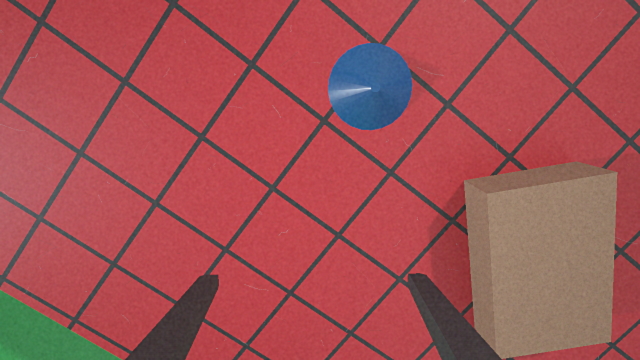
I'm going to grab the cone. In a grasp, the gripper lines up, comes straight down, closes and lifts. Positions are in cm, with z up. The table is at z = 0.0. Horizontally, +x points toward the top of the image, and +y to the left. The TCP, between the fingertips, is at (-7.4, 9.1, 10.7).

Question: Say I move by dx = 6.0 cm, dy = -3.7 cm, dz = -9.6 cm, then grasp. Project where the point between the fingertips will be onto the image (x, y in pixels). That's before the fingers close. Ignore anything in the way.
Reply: (382, 85)

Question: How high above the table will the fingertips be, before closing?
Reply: 1.2 cm

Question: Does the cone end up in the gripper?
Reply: No.

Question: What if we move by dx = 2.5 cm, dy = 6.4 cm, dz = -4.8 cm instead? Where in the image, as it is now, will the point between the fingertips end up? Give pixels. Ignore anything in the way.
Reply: (163, 168)

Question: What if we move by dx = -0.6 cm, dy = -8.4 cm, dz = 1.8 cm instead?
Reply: (624, 329)

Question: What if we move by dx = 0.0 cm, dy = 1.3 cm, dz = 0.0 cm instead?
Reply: (273, 279)

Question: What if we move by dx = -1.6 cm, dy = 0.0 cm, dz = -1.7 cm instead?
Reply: (313, 294)

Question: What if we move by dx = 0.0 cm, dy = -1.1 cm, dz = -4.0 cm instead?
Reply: (340, 230)

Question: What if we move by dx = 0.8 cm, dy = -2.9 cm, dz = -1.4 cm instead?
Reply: (396, 236)

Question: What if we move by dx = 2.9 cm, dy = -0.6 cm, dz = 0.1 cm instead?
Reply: (335, 190)
